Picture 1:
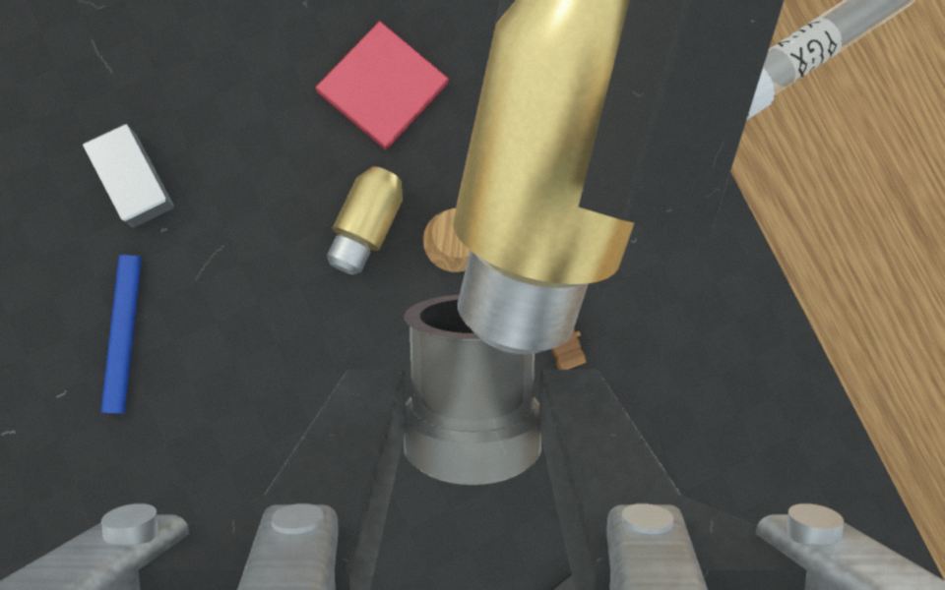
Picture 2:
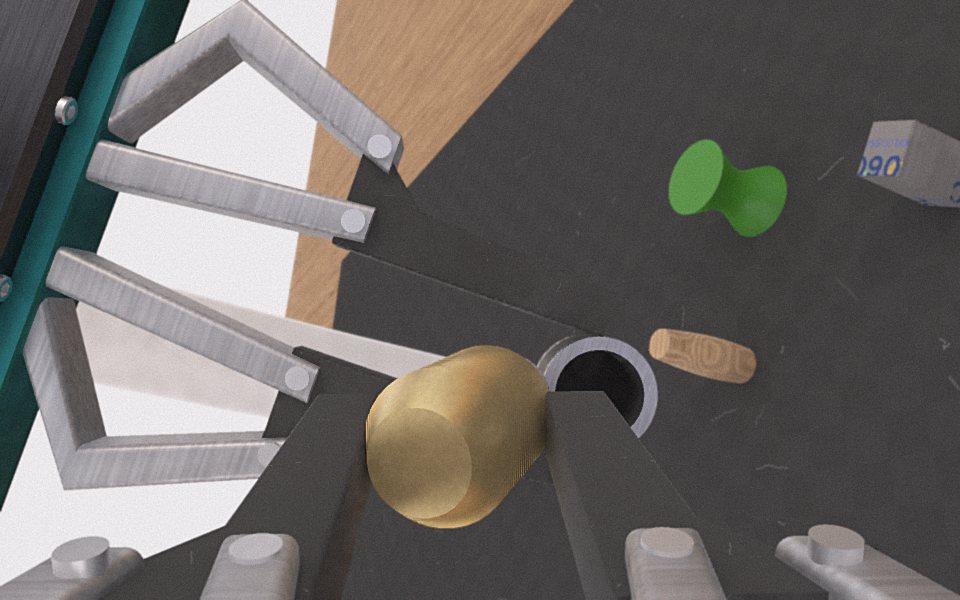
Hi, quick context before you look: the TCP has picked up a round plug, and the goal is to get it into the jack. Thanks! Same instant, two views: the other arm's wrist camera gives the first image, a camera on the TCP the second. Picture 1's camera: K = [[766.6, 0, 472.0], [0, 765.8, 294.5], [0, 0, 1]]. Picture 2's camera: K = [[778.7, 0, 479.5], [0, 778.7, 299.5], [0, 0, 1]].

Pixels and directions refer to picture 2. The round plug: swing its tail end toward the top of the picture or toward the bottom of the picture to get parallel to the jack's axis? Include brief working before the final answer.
Leading end at (510, 394)
30 mm back along its center line: (457, 434)
If it were straight, that would be at (514, 409)
The difference has a component of 26.3 px toward the bottom of the picture
At about 7.05 px/mm, that's 26.3 / 7.05 = 3.7 mm
Its tail end leans asin(3.7 / 30) = 7° that way, so its leading end points toward the top of the picture
Answer: up
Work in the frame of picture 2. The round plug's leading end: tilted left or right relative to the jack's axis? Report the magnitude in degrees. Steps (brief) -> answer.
Leading end at (510, 394)
30 mm back along its center line: (457, 434)
If it were straight, that would be at (514, 409)
The difference has a component of 57.0 px left
At about 7.0 px/mm, that's 57.0 / 7.0 = 8.1 mm
Its tail end leans asin(8.1 / 30) = 16° that way, so its leading end points right
Answer: right, 16°
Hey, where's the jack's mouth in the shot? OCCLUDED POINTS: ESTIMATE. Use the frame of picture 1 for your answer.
(472, 315)
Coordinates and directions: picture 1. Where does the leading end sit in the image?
(511, 329)
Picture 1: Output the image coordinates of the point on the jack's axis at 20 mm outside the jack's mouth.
(472, 187)
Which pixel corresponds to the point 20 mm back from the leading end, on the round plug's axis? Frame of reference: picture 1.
(548, 196)
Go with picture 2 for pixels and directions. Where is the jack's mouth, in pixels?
(599, 394)
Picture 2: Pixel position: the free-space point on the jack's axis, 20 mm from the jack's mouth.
(616, 403)
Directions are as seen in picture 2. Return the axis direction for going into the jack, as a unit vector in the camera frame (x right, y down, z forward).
[0.02, 0.05, 1.00]
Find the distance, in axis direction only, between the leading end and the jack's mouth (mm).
3.3 mm
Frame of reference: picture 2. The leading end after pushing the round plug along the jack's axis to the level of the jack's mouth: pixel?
(510, 393)
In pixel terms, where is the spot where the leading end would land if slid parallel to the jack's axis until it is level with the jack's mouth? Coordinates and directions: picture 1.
(510, 352)
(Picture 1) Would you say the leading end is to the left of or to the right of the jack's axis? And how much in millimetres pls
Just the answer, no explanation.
right, 5.6 mm
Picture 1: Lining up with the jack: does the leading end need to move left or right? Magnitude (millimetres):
left, 5.6 mm
